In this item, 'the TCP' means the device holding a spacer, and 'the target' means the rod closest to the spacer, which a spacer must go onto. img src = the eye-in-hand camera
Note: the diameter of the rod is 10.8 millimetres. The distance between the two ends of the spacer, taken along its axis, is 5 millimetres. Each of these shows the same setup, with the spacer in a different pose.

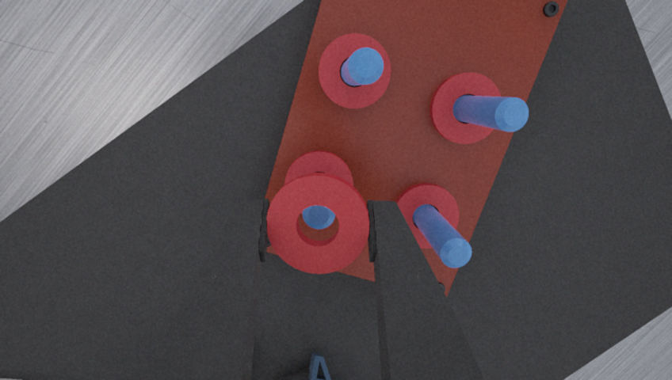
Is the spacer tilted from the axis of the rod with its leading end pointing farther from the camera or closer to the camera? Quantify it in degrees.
0 deg
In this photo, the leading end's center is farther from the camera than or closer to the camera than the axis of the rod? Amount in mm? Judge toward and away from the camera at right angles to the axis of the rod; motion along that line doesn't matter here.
closer, 2.4 mm
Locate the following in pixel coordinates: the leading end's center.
(319, 221)
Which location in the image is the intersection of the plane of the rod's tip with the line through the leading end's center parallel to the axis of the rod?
(319, 208)

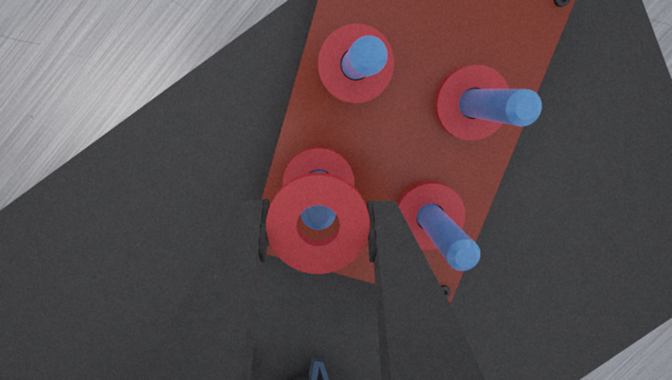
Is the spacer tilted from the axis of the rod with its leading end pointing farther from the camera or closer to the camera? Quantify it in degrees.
0 deg
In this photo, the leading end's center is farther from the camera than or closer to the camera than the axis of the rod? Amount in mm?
0.0 mm
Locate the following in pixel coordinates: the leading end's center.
(318, 221)
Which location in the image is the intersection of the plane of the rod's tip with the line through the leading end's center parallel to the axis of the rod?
(318, 215)

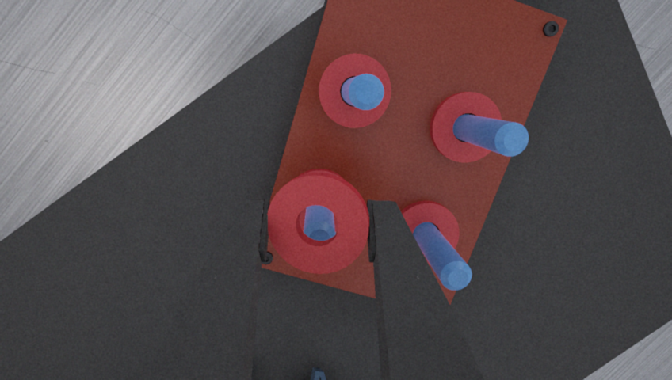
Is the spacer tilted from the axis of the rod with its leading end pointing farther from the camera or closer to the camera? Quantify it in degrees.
0 deg
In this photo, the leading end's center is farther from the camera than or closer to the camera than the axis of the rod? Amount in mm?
closer, 10.0 mm
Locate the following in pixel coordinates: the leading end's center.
(319, 221)
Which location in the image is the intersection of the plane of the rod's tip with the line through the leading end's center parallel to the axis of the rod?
(319, 209)
